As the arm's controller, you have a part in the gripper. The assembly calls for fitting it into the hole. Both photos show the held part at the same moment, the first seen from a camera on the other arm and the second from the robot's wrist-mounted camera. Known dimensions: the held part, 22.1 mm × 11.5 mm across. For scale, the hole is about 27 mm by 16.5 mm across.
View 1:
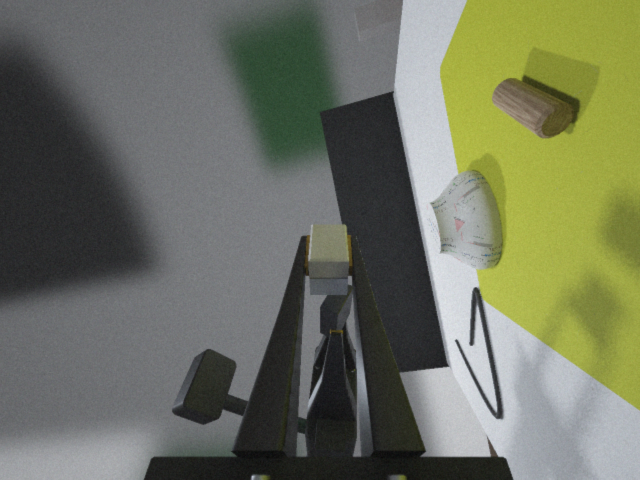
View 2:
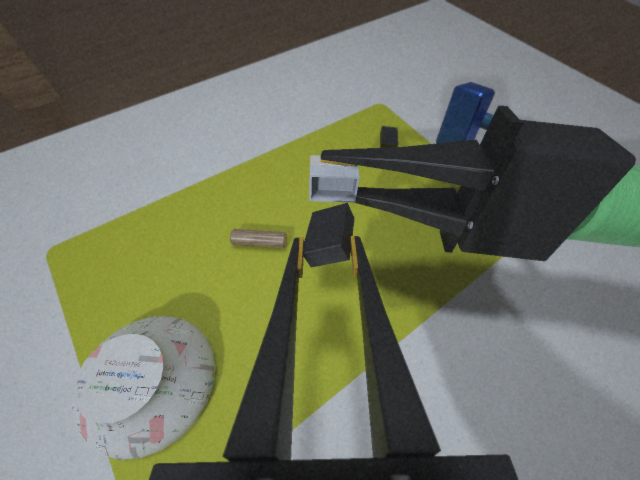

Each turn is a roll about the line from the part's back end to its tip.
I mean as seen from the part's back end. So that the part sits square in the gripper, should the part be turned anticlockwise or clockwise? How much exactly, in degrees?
23 degrees clockwise
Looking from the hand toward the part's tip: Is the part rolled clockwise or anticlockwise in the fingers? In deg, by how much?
23 degrees anticlockwise
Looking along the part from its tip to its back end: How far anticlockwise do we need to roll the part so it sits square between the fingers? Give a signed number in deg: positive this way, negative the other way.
23
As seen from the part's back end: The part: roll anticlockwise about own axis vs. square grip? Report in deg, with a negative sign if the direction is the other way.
23
